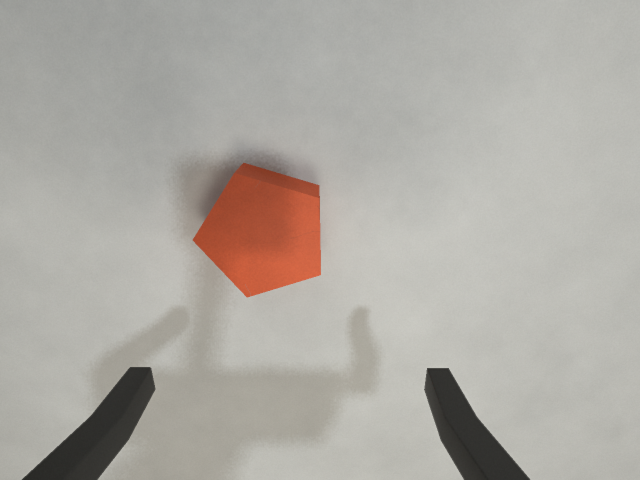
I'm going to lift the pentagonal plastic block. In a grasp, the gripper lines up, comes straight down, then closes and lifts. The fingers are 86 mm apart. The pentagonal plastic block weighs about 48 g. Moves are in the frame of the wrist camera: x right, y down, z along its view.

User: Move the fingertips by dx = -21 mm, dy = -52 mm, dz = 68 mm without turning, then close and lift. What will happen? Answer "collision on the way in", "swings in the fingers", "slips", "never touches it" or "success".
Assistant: success

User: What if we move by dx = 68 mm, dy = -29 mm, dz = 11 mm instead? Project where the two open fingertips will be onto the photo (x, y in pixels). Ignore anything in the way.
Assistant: [365, 282] and [615, 282]

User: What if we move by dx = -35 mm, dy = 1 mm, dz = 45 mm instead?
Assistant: [116, 345] and [316, 346]

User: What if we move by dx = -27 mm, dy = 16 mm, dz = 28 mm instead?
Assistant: [113, 395] and [336, 395]
